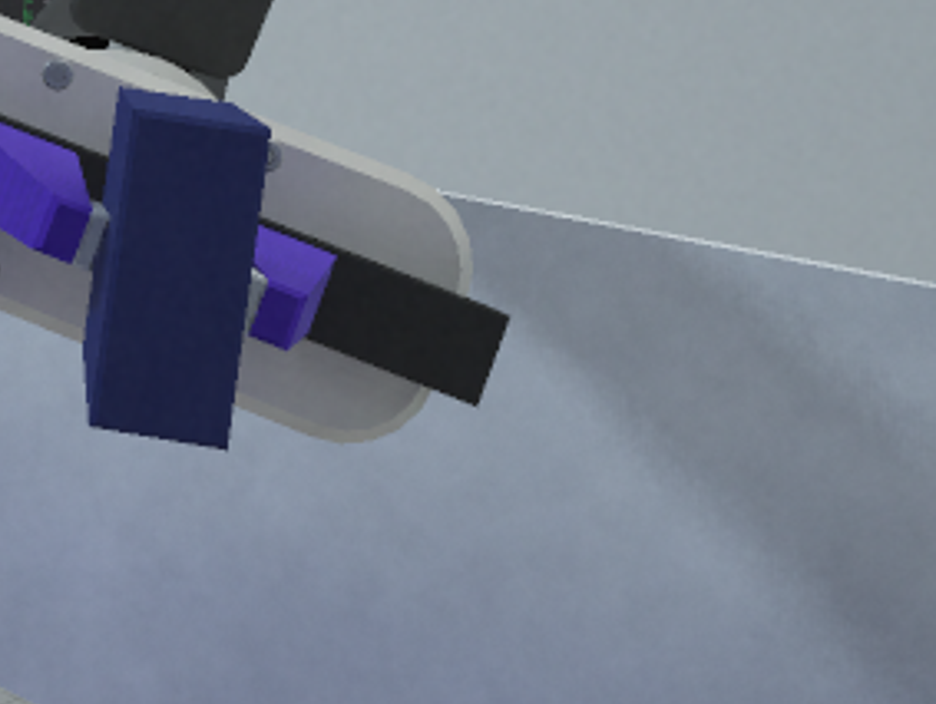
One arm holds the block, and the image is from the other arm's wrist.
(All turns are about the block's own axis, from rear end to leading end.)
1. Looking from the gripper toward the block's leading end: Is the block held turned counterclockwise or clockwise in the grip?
clockwise
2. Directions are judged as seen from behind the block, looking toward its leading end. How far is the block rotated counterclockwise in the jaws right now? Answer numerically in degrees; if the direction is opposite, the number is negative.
-13
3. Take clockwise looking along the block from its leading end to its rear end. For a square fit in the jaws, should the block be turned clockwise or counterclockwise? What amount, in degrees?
clockwise, 13 degrees
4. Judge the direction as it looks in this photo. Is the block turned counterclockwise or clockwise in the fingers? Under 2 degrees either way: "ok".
counterclockwise
